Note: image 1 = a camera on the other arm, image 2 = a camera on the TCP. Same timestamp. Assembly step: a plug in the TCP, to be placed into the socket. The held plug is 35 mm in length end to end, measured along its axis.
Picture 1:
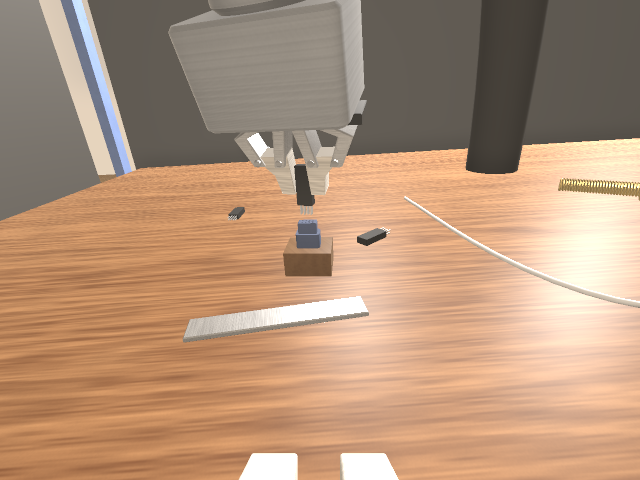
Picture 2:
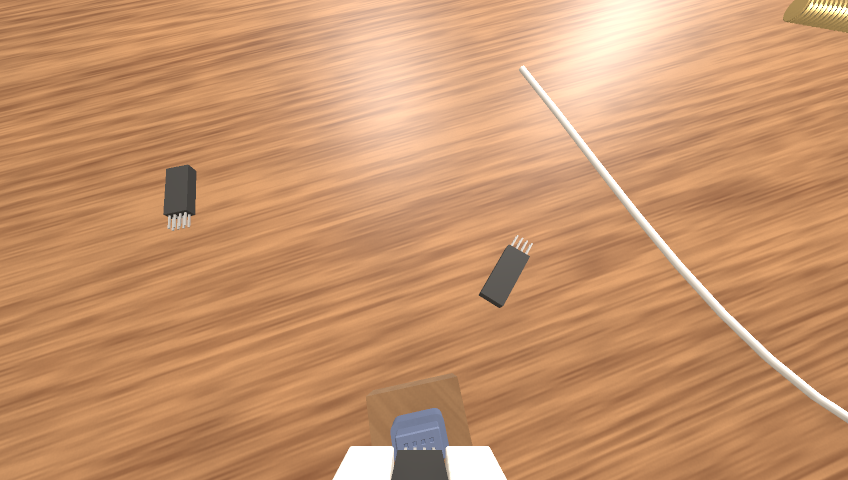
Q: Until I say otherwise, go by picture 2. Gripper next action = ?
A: Twist the plug 11 degrees counterclockwise, as seen from its tail end. Then guide it straight in.
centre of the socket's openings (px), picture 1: x=307, y=221
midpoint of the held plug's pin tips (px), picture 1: x=306, y=214
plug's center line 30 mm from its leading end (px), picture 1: x=303, y=172
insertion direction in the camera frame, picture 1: [0.05, 0.91, 0.40]
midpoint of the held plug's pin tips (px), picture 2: x=419, y=454
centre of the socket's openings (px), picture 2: x=419, y=448
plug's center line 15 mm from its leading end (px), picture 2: x=419, y=476
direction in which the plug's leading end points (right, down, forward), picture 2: [0.00, 0.35, 0.94]
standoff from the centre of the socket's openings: 6 mm
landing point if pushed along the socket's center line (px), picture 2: x=419, y=448
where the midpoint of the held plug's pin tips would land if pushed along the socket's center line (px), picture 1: x=307, y=221
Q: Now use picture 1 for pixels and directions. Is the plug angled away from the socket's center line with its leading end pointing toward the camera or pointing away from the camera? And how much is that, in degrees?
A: 0 degrees
